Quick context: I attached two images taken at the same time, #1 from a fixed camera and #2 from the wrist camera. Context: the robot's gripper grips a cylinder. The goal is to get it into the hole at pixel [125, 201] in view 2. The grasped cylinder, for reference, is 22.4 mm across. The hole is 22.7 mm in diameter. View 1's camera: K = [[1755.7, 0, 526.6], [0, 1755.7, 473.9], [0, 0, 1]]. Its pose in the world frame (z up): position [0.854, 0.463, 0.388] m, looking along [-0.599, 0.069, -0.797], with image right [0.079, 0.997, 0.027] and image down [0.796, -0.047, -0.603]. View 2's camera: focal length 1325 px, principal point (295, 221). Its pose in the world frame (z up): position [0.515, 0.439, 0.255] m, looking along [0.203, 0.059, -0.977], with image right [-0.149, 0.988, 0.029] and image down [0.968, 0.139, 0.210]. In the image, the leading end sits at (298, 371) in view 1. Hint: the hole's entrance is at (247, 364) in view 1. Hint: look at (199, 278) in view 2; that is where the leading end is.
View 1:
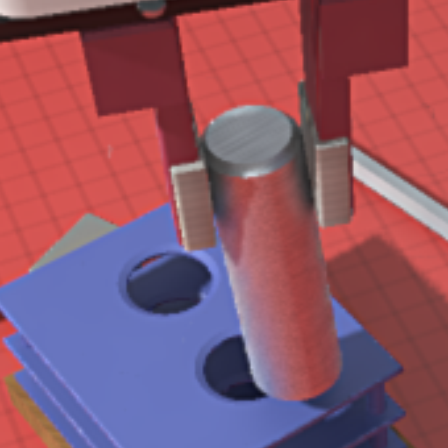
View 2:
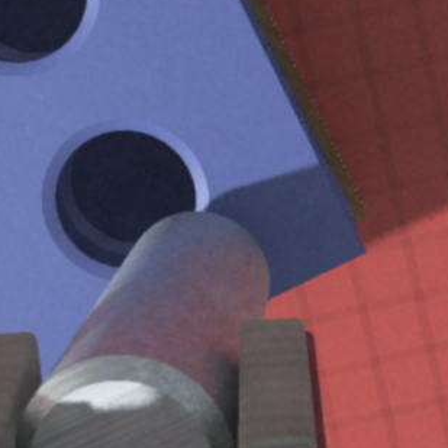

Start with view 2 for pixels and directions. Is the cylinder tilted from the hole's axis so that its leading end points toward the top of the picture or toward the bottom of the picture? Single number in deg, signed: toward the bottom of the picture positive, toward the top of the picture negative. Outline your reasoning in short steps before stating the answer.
Leading end at (199, 278)
50 mm back along its center line: (157, 379)
If it were straight, that would be at (181, 383)
The difference has a component of 4.3 px toward the top of the picture
At about 7.97 px/mm, that's 4.3 / 7.97 = 0.5 mm
Its tail end leans asin(0.5 / 50) = 1° that way, so its leading end points toward the bottom of the picture
Answer: +1
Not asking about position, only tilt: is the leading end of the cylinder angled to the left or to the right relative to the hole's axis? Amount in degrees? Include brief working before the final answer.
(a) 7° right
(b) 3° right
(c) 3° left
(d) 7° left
Leading end at (199, 278)
50 mm back along its center line: (157, 379)
If it were straight, that would be at (181, 383)
The difference has a component of 23.6 px to the left
At about 8.38 px/mm, that's 23.6 / 8.38 = 2.8 mm
Its tail end leans asin(2.8 / 50) = 3° that way, so its leading end points to the right
Answer: b
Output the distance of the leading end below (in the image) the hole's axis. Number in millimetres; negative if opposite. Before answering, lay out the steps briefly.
Leading end at (199, 278), hole at (125, 201)
Gap along the axis ≈ 7.0 mm
Pushed straight in, it lands at (200, 267)
Its miss has a component of 66.9 px toward the bottom of the picture
Scale that way ≈ 6.07 px/mm
Offset = 66.9 / 6.07 = 11.0 mm
Answer: +11.0
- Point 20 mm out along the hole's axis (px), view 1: (239, 310)
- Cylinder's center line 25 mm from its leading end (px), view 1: (284, 302)
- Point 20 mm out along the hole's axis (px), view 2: (112, 228)
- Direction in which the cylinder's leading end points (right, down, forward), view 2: [0.03, -0.20, 0.98]
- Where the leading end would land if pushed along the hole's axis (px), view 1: (300, 389)
